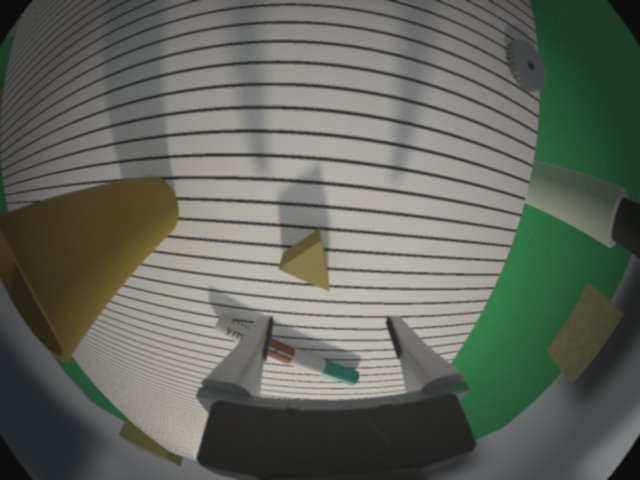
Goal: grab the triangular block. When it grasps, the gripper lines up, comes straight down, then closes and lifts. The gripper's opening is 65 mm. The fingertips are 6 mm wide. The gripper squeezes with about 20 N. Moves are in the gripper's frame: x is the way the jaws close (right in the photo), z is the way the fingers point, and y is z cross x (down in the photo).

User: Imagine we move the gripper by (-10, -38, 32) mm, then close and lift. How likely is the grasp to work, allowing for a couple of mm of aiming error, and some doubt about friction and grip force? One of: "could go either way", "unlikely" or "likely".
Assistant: could go either way

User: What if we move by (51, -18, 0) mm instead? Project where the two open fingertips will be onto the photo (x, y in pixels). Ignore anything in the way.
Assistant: (368, 295) and (467, 289)

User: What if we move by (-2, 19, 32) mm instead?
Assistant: (279, 307) and (368, 308)

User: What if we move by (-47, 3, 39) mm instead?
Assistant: (220, 281) and (307, 285)

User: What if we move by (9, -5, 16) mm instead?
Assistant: (291, 296) and (394, 296)

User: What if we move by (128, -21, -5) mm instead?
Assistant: (485, 288) and (541, 280)

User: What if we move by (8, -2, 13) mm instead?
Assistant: (290, 303) and (394, 302)

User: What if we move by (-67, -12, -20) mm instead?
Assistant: (151, 314) and (260, 329)
